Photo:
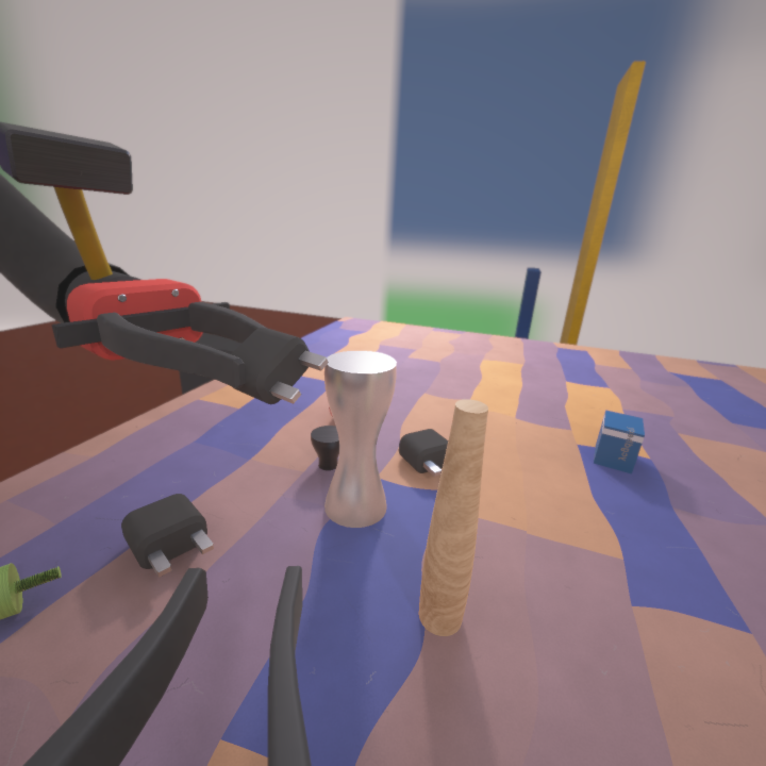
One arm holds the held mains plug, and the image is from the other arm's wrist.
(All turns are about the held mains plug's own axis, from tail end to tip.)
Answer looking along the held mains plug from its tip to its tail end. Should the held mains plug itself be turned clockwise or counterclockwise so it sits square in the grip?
Clockwise

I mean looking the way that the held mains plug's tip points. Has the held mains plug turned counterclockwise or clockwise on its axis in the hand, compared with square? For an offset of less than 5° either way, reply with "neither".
Clockwise
